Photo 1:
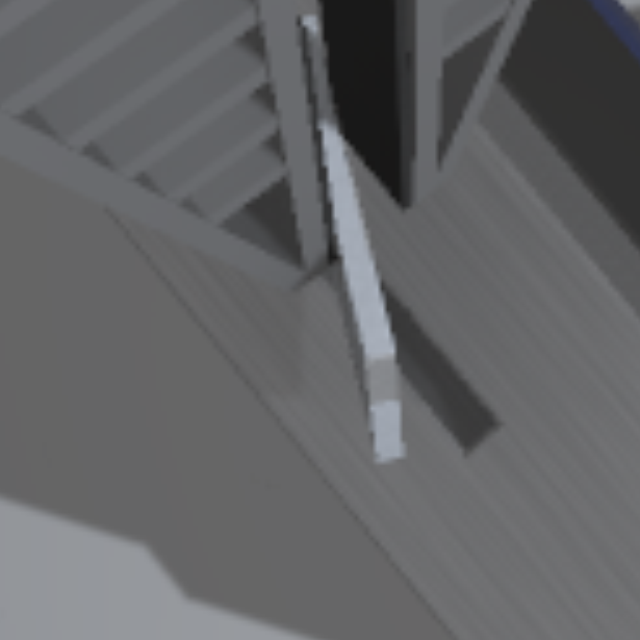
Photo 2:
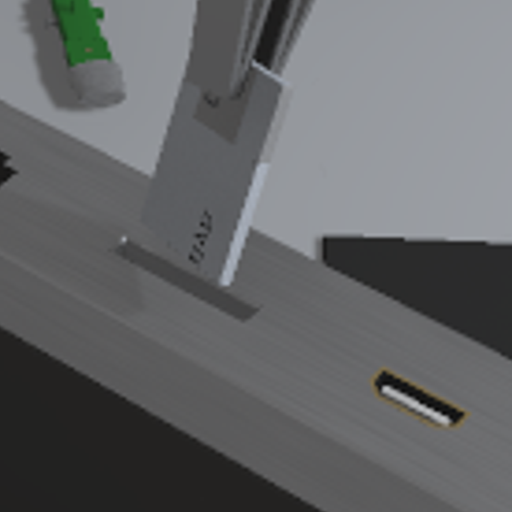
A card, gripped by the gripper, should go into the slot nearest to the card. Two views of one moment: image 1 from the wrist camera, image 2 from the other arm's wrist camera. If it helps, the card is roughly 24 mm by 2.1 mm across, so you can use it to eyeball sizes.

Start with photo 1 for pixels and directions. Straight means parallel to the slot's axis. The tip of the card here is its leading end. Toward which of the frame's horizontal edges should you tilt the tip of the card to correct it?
Toward the top edge
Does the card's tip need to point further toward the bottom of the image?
No
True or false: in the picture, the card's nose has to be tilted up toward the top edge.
True
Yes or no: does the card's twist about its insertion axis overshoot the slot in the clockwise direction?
Yes
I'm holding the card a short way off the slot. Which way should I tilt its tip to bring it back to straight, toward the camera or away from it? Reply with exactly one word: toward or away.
toward
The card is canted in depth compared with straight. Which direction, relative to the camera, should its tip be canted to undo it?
Toward the camera
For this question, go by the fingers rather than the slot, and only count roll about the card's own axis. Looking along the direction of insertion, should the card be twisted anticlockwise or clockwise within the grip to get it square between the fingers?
anticlockwise
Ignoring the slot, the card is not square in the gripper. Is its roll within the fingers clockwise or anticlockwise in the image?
Clockwise
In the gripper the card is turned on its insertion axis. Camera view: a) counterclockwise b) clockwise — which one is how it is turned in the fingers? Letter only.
b
